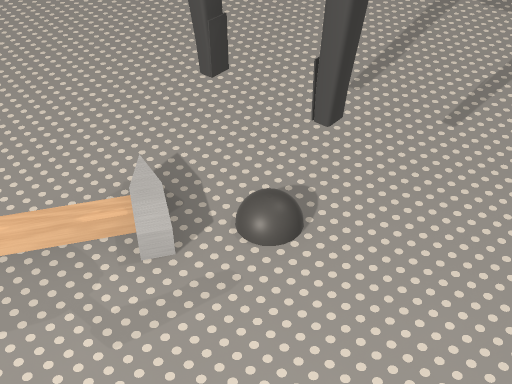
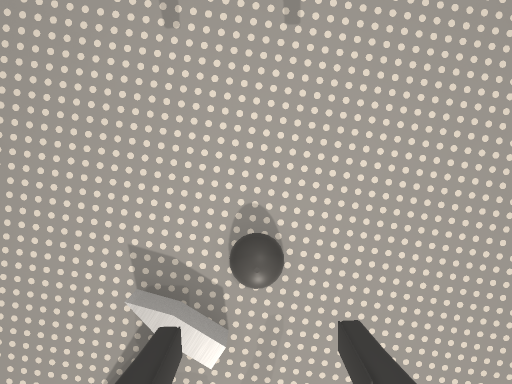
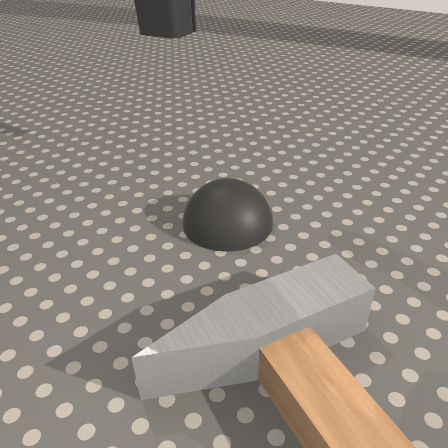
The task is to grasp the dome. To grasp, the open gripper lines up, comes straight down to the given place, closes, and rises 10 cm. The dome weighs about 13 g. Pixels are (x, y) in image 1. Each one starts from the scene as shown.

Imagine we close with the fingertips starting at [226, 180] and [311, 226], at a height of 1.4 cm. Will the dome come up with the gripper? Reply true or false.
false

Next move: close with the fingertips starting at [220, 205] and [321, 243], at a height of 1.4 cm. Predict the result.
It slips out of the fingers as they lift.
